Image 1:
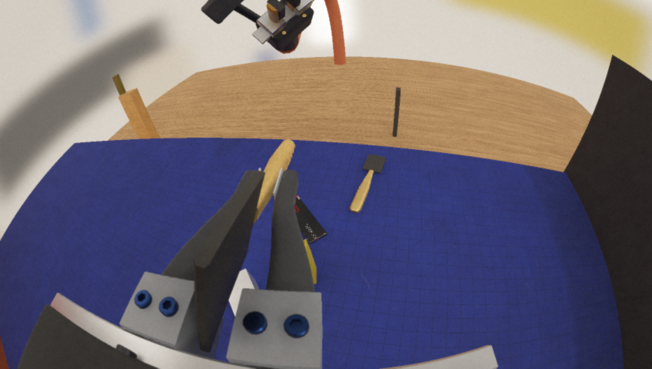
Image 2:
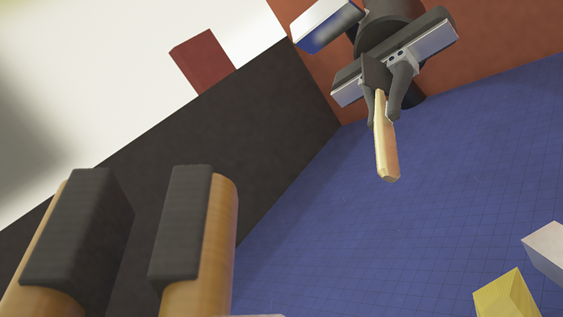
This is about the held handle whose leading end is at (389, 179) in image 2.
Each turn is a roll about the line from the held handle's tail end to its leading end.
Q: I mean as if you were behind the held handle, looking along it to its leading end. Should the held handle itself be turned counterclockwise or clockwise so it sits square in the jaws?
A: Counterclockwise
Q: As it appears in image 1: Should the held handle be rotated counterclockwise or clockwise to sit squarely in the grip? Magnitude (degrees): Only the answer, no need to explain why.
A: Counterclockwise, 19°
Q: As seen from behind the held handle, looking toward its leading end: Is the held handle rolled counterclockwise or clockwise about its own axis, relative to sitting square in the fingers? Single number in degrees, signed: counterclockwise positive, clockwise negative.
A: -19
